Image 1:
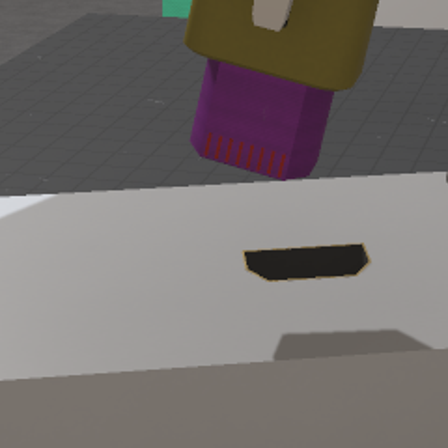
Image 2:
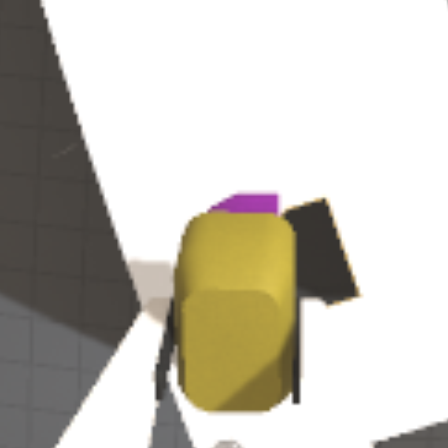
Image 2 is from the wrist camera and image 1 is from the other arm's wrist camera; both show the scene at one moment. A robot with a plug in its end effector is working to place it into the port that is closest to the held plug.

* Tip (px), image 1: (250, 157)
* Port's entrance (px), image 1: (307, 262)
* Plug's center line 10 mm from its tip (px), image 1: (265, 93)
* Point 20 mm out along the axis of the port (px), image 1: (305, 137)
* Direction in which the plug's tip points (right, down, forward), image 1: [-0.22, 0.95, 0.21]
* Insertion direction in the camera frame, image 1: [0.02, 0.98, 0.19]
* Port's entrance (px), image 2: (310, 257)
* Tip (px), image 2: (244, 244)
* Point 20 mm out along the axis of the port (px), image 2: (308, 282)
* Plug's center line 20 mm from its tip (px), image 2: (238, 302)
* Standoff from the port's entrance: 20.0 mm
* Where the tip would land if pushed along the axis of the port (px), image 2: (253, 221)
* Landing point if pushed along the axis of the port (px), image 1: (253, 286)

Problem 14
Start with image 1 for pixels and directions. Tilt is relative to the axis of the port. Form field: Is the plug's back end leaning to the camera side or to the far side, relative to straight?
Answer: The back end leans 1.8° to the camera side.

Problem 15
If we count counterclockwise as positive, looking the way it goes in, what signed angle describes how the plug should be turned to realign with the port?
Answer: 18.3°

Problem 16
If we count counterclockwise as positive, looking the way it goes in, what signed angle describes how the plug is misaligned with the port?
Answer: -18.3°

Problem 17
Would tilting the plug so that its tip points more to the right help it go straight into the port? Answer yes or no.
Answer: yes

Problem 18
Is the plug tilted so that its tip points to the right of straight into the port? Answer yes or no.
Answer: no

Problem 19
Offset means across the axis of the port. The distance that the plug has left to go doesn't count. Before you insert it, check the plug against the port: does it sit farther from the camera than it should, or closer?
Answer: Closer

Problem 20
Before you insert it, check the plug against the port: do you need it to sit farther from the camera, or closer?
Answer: Farther

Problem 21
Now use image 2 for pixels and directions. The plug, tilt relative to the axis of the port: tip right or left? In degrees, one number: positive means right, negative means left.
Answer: -1.2

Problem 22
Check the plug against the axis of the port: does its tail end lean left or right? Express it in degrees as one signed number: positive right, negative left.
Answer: 1.2
